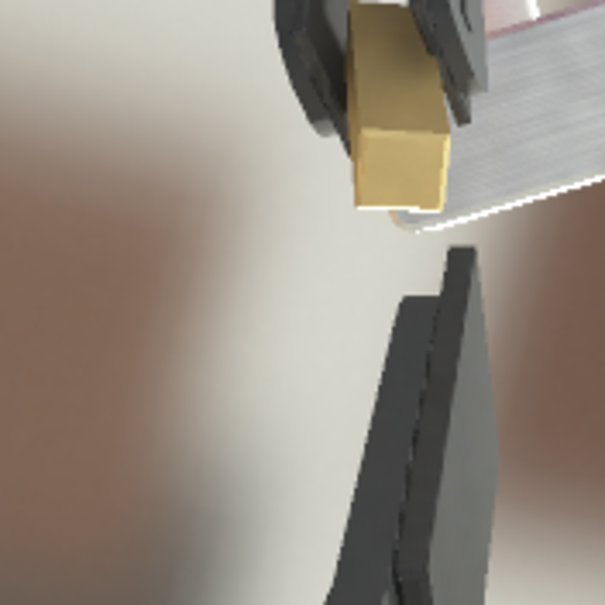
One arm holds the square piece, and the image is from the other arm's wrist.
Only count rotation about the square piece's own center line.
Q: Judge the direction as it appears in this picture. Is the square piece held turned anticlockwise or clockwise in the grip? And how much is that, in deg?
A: 24° clockwise
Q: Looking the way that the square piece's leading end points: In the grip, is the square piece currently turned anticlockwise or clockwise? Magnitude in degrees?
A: 24° anticlockwise
